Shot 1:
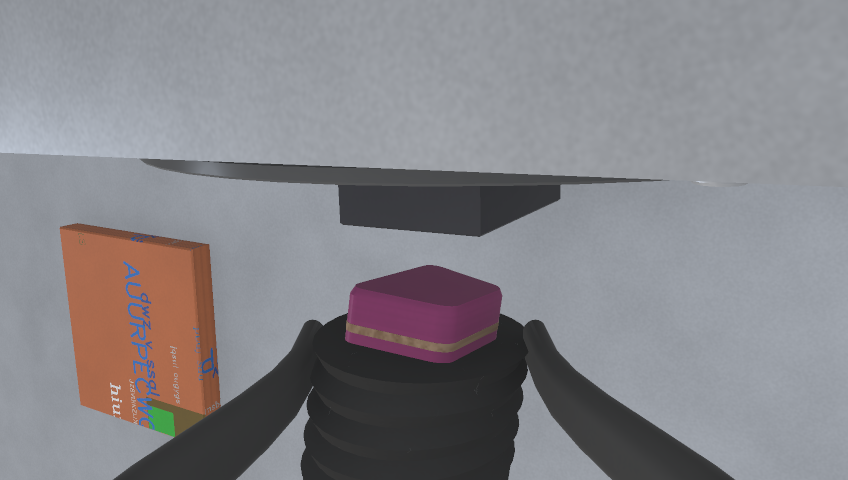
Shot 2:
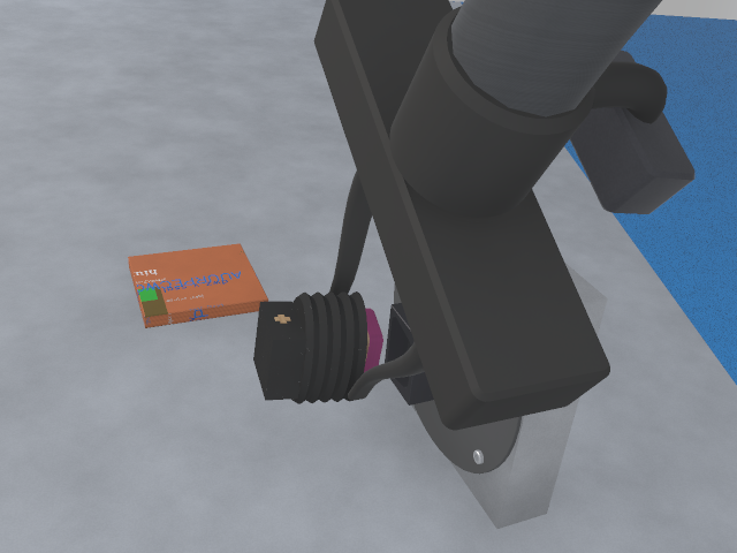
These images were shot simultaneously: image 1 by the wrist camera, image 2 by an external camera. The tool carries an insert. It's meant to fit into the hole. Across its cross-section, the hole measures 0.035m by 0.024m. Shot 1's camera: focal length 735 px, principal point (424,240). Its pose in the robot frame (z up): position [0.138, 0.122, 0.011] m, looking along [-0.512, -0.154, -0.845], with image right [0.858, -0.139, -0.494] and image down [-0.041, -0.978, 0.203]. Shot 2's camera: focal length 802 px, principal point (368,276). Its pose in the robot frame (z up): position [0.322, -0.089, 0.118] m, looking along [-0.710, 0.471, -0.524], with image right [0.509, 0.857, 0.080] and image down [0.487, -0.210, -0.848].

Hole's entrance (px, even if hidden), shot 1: (457,211)
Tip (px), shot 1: (435,285)
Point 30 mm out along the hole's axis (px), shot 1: (460,348)
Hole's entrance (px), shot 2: (399,355)
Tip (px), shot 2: (373,346)
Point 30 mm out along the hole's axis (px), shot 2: (343,366)
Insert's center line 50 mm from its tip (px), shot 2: (272,350)
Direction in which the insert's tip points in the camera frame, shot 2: [0.94, 0.00, 0.33]
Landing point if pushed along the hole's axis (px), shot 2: (399,341)
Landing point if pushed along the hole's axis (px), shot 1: (433,217)
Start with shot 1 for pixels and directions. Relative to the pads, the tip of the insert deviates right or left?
Right
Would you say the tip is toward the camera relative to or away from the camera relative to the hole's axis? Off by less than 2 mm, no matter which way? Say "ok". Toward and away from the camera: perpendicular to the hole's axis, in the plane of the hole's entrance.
Toward
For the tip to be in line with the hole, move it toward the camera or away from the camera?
Away
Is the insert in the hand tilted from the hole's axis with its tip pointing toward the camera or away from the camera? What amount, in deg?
Away, 1.4°
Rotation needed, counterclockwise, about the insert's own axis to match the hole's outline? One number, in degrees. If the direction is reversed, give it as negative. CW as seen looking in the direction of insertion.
-1.2
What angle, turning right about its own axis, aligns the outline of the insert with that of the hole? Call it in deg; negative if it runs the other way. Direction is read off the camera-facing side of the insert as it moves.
+1.2
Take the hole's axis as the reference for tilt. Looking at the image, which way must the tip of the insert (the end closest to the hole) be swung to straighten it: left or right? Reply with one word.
left
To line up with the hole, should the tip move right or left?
Right
